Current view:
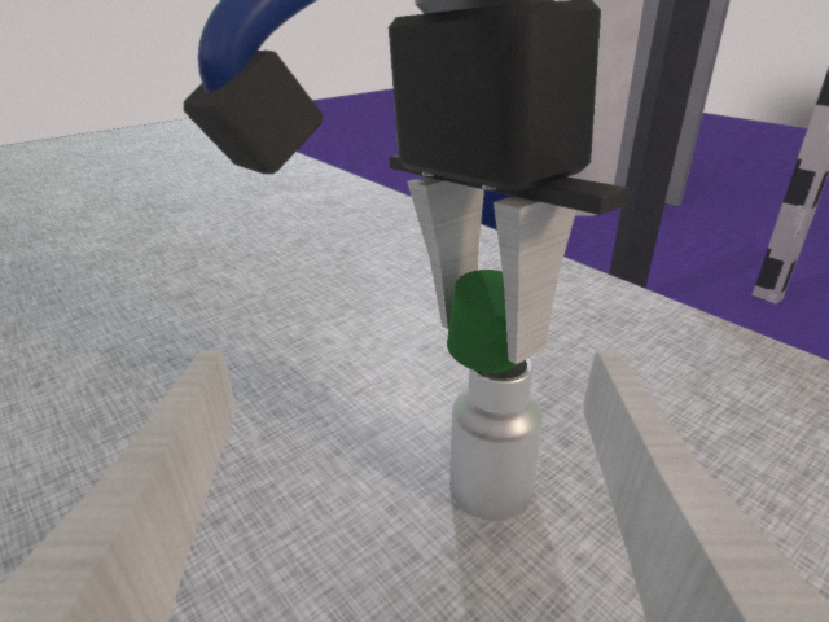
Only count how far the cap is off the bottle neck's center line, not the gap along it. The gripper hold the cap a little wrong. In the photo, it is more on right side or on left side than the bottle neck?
Left side
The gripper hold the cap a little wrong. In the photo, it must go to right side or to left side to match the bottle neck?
Right side
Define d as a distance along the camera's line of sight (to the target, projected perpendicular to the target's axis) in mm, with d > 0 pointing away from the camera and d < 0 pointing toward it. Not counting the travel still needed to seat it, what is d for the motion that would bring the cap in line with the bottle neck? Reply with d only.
-5.3
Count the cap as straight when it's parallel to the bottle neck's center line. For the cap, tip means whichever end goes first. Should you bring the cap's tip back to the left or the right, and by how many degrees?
The right, 6°
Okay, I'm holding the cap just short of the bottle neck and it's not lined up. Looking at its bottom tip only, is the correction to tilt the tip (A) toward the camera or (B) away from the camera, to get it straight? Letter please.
A
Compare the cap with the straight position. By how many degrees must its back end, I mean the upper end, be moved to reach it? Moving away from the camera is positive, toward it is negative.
+5°
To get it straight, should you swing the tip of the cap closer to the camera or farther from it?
closer
